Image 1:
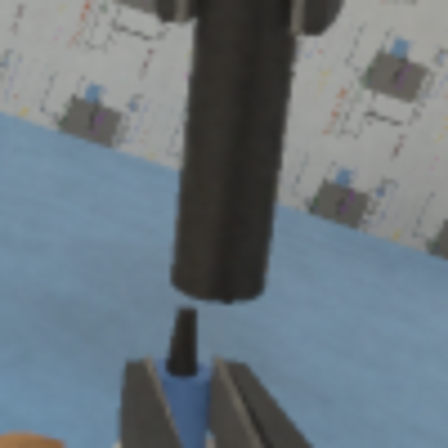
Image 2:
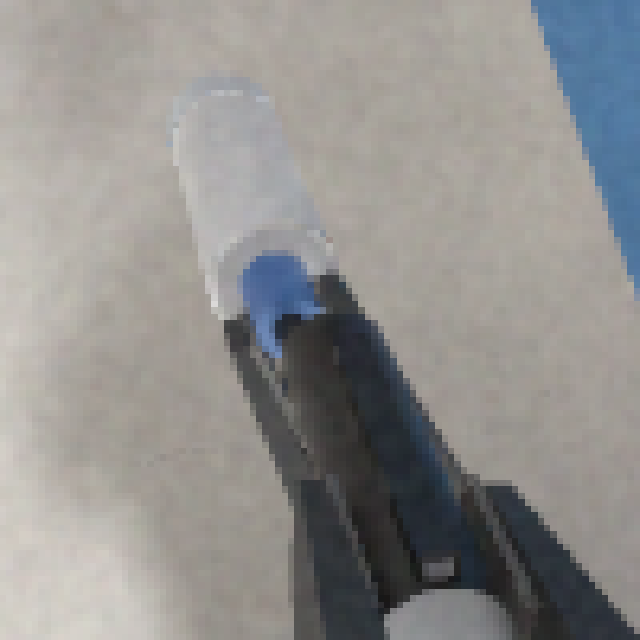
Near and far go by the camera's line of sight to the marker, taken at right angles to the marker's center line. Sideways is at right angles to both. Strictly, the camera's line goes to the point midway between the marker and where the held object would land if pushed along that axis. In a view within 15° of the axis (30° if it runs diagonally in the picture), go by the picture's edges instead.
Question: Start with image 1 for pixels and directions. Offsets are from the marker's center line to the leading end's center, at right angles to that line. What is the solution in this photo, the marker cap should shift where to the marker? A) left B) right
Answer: A
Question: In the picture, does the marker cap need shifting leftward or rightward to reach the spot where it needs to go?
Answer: It needs shifting leftward.
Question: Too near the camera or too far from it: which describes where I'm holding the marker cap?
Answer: Too far from it.
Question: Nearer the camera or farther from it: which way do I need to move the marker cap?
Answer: Nearer the camera.
